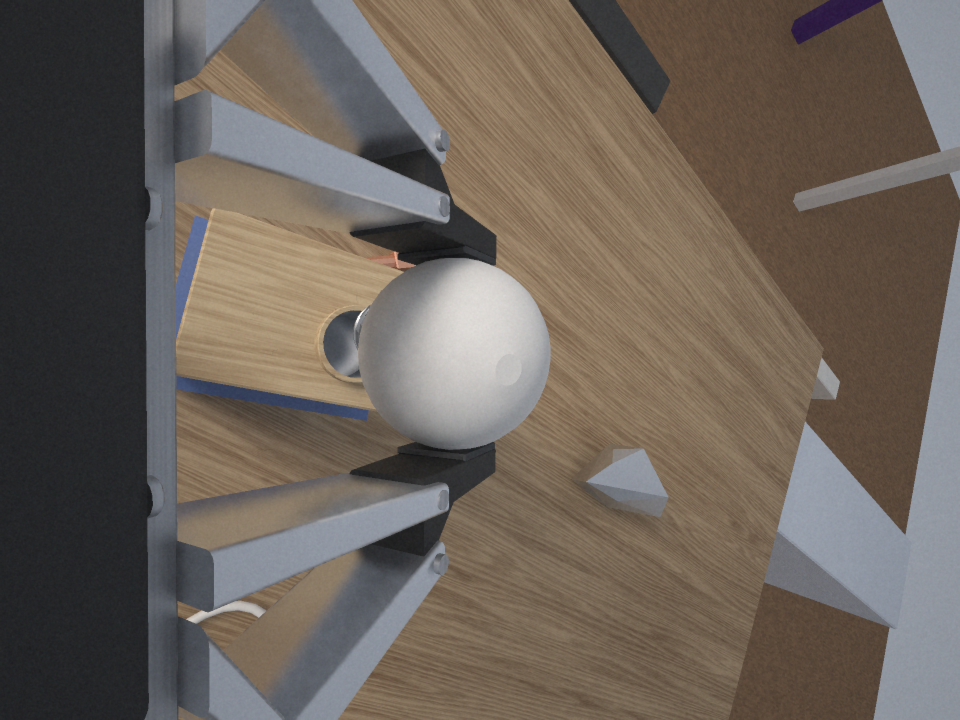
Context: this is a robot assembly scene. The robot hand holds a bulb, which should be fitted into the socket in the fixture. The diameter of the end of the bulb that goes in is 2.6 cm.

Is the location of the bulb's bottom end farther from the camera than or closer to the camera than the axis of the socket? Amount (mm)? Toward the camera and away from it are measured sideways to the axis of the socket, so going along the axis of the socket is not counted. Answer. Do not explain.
Farther, 7.0 mm

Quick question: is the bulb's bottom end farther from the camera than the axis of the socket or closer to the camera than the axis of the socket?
Farther

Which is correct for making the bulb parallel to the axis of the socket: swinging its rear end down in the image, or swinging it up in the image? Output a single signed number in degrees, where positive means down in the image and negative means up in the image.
-10

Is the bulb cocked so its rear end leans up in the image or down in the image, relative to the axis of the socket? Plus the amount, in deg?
Down, 10 deg

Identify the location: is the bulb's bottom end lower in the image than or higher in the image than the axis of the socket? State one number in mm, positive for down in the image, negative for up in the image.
-2.6

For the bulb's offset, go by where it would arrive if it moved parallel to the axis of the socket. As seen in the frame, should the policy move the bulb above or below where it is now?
Below

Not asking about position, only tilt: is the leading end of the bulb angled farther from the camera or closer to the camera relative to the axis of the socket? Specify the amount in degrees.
Farther, 3 deg

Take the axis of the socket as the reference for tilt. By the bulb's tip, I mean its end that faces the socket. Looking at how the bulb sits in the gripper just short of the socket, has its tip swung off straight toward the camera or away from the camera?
Its tip has swung 3° away from the camera.

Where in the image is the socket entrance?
[357, 344]

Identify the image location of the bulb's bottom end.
[384, 332]

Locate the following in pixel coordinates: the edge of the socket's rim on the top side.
[351, 310]

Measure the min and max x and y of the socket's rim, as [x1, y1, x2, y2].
[323, 310, 389, 377]

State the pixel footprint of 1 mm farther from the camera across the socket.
2.4

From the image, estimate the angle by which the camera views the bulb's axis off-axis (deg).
21 deg

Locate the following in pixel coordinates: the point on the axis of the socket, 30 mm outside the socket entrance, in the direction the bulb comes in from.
[385, 339]

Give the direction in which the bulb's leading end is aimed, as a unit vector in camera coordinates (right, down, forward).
[-0.51, -0.15, 0.84]

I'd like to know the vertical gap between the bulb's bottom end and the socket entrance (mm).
12.7 mm

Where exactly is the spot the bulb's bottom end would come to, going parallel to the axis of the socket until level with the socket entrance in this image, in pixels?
[372, 335]

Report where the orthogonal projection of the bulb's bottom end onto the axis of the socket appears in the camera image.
[368, 342]

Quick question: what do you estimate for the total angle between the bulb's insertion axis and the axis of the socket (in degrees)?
10 deg
